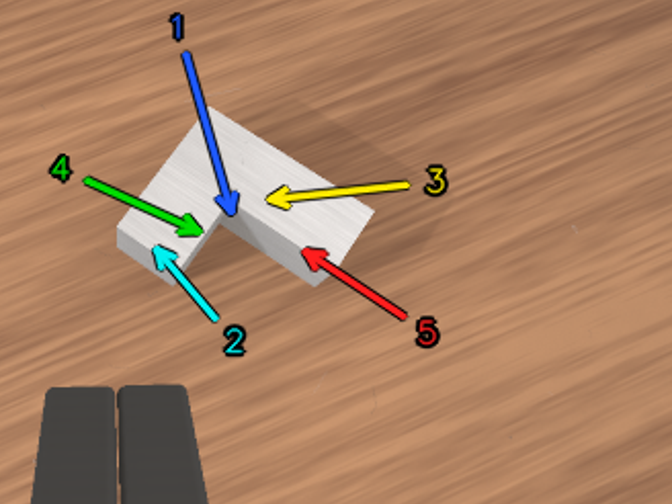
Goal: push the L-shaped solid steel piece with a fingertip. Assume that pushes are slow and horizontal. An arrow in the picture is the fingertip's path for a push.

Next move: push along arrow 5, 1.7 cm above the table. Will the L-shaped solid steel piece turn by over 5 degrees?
No.
